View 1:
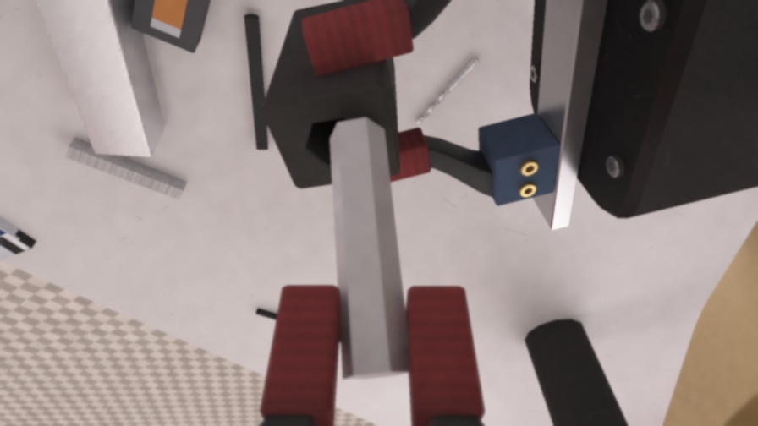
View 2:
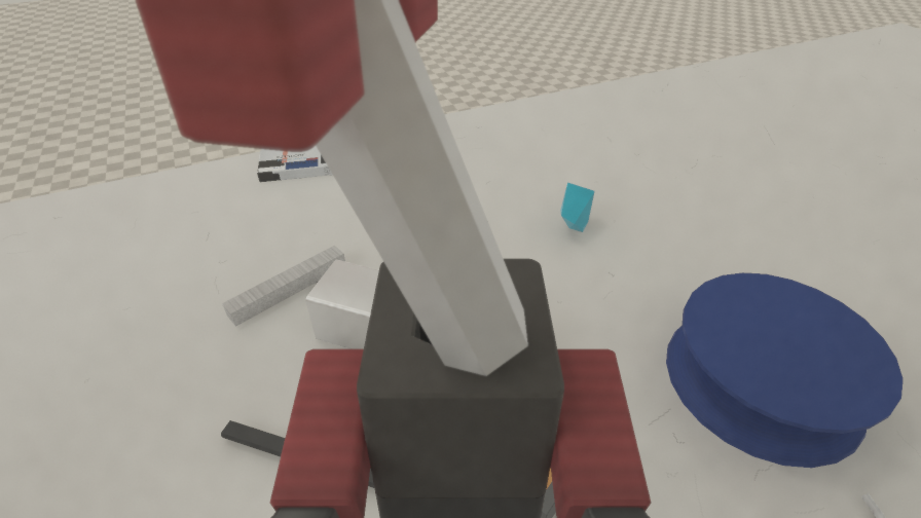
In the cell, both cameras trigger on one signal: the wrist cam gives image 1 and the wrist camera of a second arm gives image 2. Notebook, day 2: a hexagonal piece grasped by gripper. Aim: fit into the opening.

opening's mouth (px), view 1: (334, 143)
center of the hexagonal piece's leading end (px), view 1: (356, 134)
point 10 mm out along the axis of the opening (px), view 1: (331, 173)
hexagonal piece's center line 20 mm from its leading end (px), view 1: (364, 221)
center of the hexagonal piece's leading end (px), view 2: (484, 337)
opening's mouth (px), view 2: (460, 316)
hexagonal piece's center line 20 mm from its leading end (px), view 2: (420, 205)
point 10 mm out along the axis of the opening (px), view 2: (460, 255)
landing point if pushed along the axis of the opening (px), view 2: (484, 348)
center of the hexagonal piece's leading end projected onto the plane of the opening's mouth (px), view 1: (357, 128)

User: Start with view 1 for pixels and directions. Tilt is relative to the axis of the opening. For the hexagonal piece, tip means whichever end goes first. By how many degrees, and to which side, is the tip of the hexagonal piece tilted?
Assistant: 7° to the left

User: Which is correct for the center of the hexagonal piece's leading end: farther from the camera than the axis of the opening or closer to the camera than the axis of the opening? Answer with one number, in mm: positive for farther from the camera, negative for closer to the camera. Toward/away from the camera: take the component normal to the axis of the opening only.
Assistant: -4.6

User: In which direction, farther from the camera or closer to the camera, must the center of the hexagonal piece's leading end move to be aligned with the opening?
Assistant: farther

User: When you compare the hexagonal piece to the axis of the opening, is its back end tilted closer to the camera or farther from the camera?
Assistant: farther

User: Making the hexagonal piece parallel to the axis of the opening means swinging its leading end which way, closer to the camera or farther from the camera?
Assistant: farther

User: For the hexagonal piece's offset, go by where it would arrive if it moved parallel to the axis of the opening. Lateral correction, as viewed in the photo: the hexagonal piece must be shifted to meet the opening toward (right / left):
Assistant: Left

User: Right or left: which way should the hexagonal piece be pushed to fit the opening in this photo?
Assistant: It should be pushed to the left.
